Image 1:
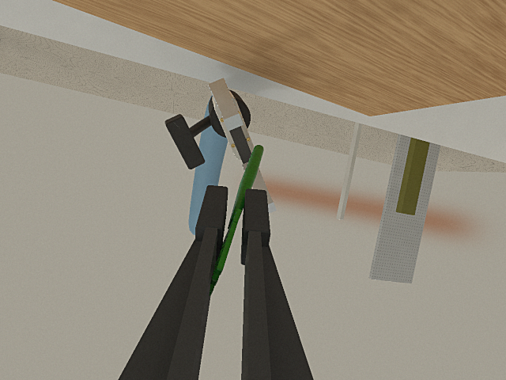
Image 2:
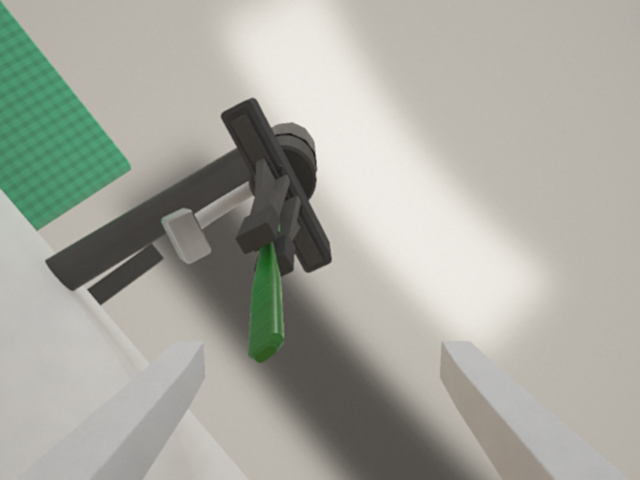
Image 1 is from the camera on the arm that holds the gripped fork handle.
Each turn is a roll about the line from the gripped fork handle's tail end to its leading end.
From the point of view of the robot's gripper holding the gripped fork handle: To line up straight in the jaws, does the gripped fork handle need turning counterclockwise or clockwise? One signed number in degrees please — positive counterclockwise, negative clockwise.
15
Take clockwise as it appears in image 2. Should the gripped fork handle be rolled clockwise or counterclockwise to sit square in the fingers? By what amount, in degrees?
clockwise, 15°
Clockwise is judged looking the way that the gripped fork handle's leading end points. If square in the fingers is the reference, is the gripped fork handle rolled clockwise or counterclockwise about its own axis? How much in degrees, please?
clockwise, 15°
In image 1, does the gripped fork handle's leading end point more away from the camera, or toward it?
away
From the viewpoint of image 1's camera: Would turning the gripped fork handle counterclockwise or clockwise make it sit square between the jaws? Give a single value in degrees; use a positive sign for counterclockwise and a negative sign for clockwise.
15
